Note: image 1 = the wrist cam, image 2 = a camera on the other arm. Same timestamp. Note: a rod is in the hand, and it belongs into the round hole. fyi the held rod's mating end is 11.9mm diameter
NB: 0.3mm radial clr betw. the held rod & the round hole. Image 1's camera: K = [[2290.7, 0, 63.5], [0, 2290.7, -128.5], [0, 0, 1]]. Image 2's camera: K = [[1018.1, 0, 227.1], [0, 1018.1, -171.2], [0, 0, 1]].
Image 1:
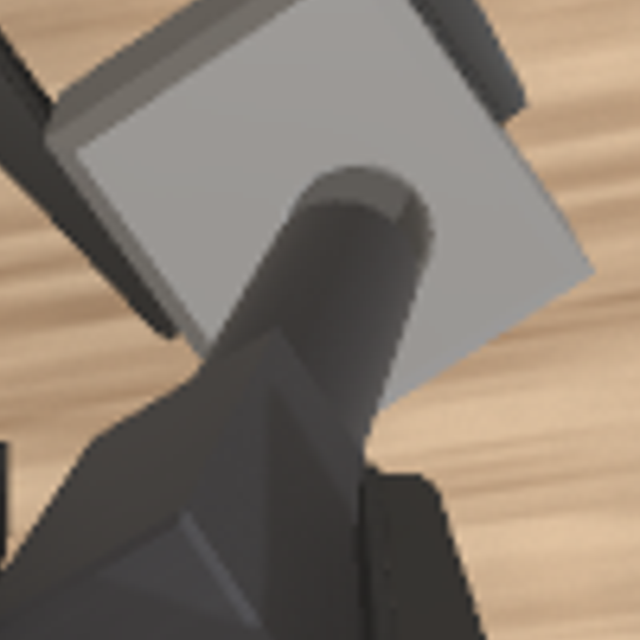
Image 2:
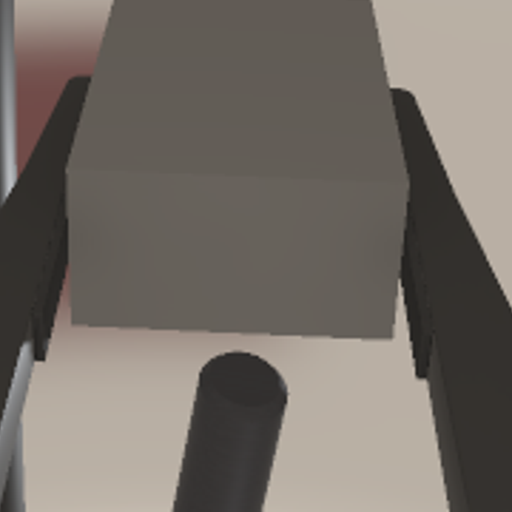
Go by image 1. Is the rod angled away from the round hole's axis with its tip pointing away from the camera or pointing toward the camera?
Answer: away
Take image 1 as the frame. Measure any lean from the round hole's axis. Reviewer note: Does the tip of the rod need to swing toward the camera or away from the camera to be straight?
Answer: The tip needs to swing 2° toward the camera.
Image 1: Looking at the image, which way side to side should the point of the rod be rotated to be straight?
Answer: Left
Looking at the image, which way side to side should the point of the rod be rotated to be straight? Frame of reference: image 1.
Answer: Left
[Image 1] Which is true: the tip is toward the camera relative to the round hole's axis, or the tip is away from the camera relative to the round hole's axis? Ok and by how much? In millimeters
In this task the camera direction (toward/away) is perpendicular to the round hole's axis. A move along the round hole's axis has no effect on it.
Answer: toward, 5 mm
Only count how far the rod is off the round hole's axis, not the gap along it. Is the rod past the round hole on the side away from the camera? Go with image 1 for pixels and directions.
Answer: No
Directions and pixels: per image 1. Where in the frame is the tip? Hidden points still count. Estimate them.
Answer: (344, 269)
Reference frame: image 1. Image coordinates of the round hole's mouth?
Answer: (356, 236)
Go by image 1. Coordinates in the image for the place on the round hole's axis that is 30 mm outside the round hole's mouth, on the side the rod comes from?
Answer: (379, 347)
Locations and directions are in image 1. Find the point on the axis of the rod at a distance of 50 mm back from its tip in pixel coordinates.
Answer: (232, 514)
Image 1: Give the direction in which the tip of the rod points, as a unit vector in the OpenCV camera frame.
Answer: [0.25, -0.12, 0.96]
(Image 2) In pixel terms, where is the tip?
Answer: (245, 378)
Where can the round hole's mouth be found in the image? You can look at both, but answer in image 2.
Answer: (248, 204)
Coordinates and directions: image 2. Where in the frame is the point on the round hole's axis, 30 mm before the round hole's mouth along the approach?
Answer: (240, 384)
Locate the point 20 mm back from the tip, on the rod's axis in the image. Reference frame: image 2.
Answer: (218, 501)
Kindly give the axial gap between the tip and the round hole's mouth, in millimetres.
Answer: 24 mm
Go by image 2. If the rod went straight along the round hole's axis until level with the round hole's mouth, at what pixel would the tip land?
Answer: (251, 231)
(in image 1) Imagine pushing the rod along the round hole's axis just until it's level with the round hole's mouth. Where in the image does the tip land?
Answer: (330, 190)
